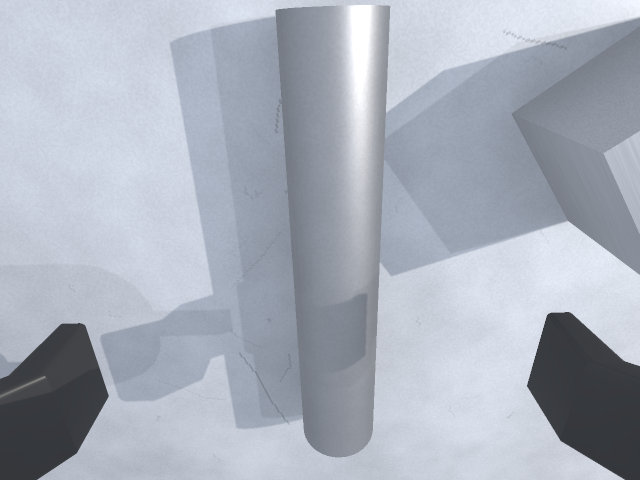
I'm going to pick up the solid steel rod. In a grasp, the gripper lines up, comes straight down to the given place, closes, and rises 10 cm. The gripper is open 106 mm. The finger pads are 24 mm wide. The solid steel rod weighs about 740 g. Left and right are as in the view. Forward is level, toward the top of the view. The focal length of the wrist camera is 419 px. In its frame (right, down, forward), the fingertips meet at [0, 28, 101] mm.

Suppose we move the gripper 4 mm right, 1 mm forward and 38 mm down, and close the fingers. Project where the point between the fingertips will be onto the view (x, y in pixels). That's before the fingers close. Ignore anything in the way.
[327, 273]

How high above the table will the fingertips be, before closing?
18 mm

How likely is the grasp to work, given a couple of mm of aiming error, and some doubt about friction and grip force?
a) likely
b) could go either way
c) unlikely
b
